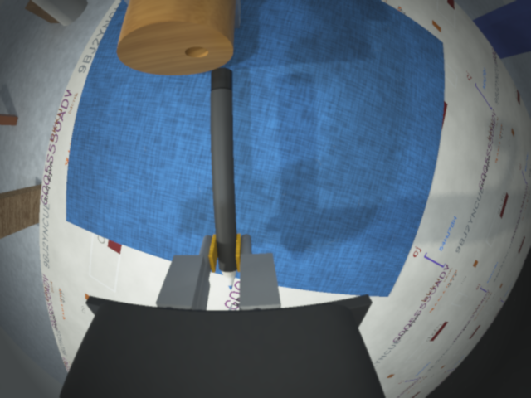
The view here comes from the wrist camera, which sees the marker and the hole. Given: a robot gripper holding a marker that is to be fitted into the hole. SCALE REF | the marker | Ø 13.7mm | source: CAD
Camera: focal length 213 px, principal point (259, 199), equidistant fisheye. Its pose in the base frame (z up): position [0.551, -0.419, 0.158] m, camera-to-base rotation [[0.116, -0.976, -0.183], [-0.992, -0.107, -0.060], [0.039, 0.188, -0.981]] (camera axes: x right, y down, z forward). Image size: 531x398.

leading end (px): (221, 71)
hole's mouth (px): (196, 52)
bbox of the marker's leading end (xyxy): [212, 67, 231, 74]
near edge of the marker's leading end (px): (222, 67)
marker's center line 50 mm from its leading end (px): (222, 148)
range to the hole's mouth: 14.0 cm
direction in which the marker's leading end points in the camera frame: [-0.02, -0.98, -0.18]
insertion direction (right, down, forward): [0.00, -0.98, -0.19]
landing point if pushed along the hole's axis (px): (222, 57)
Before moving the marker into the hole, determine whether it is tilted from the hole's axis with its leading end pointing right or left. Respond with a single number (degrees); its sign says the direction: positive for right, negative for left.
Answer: -1
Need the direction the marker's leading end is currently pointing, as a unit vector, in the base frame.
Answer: [0.99, 0.14, 0.00]
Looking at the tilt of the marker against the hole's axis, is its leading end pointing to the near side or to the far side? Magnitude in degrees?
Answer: 0 degrees
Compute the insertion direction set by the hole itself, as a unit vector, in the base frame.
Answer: [0.99, 0.12, 0.00]
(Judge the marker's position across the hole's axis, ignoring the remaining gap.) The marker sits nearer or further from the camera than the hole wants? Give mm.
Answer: Further, 7.3 mm.
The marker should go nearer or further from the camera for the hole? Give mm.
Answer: Nearer, 7.3 mm.
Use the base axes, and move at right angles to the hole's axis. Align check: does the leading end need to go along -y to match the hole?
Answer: no
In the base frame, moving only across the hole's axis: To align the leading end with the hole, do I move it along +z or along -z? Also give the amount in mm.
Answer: +z, 10.5 mm
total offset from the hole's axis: 17.9 mm
